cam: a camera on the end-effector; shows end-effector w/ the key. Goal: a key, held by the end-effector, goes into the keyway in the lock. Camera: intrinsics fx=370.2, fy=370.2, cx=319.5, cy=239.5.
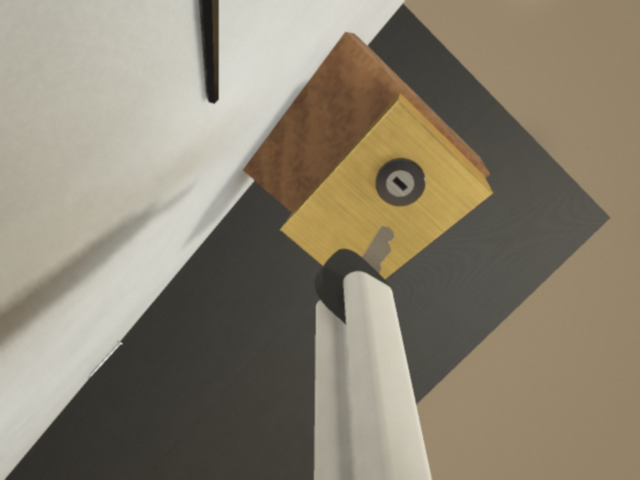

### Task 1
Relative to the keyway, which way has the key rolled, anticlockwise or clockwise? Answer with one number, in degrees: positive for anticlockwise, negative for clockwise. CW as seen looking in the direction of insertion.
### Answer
2

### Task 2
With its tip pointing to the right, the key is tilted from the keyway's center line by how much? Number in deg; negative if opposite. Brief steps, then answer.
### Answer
Tip at (388, 231)
30 mm back along its center line: (363, 276)
If it were straight, that would be at (382, 278)
The difference has a component of 19.3 px to the left
At about 3.57 px/mm, that's 19.3 / 3.57 = 5.4 mm
Its tail end leans asin(5.4 / 30) = 10° that way, so its tip points to the right
Final answer: 10

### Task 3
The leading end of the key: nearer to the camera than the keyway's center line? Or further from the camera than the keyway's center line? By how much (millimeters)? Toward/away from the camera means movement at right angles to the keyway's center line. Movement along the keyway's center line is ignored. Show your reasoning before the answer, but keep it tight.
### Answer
Tip at (388, 231), keyway at (400, 183)
Gap along the axis ≈ 58.3 mm
Pushed straight in, it lands at (395, 179)
Its miss has a component of 3.8 px nearer to the camera
Scale that way ≈ 1.97 px/mm
Offset = 3.8 / 1.97 = 1.9 mm
Final answer: 1.9 mm nearer

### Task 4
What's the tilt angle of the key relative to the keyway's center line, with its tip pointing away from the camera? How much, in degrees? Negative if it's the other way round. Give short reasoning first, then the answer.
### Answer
Tip at (388, 231)
30 mm back along its center line: (363, 276)
If it were straight, that would be at (382, 278)
The difference has a component of 1.3 px further from the camera
At about 2.96 px/mm, that's 1.3 / 2.96 = 0.4 mm
Its tail end leans asin(0.4 / 30) = 1° that way, so its tip points nearer to the camera
Final answer: -1
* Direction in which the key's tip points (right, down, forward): [0.39, -0.44, 0.81]
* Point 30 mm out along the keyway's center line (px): (397, 207)
